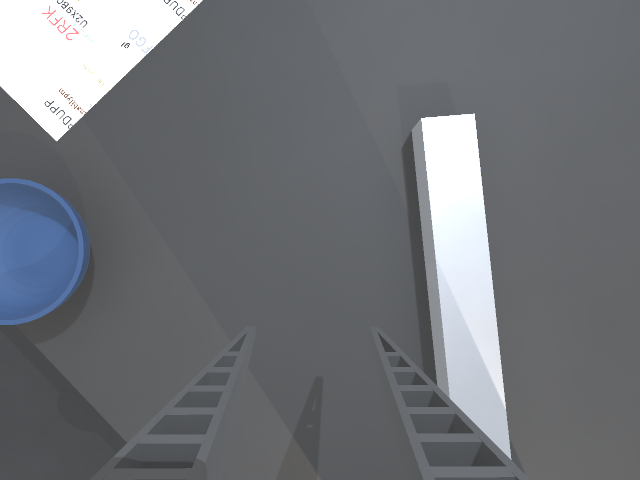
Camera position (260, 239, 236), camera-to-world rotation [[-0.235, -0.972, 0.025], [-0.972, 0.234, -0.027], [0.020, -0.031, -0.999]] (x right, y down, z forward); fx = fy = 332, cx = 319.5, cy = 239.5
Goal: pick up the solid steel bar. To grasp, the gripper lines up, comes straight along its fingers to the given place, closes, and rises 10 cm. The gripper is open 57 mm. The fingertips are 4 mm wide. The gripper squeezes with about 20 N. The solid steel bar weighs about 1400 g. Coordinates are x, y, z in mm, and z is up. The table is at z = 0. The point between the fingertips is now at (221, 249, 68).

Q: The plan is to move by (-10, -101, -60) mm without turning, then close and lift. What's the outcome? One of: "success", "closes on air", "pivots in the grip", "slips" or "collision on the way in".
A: success

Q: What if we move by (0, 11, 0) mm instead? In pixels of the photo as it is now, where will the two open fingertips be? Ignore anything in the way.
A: (234, 335) and (348, 335)

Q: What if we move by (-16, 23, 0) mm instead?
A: (218, 372) and (333, 372)

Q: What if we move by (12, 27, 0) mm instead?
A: (197, 319) and (312, 320)

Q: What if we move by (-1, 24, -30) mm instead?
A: (225, 330) and (322, 330)
